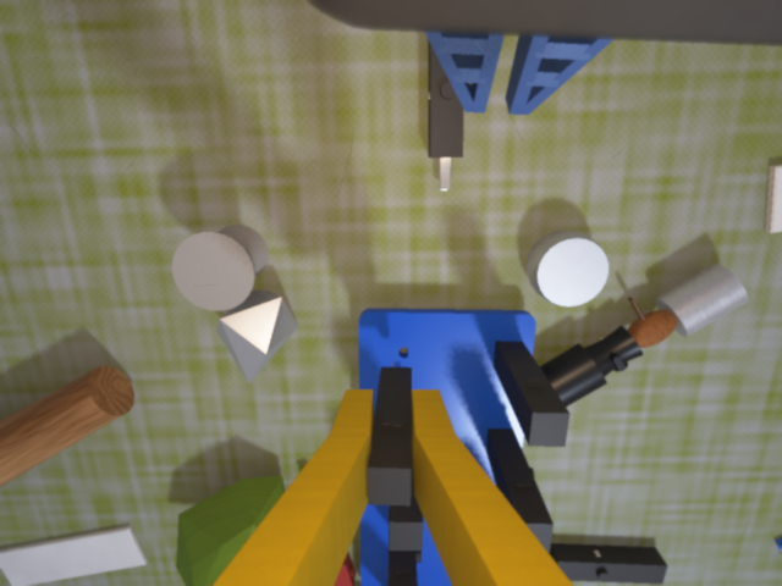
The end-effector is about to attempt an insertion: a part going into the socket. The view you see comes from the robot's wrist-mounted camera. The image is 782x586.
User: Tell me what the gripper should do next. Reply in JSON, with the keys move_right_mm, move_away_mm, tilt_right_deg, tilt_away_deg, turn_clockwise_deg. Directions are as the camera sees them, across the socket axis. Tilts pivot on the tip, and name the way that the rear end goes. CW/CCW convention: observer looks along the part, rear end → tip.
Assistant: {"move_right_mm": 2.9, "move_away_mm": 0.1, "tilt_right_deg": 3, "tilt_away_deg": -1, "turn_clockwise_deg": 1}
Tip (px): (397, 365)
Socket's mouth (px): (404, 352)
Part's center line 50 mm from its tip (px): (391, 454)
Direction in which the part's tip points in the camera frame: [0.05, -0.33, 0.94]
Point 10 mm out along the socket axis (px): (405, 364)
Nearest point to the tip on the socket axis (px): (405, 365)
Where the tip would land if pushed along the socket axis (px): (397, 352)
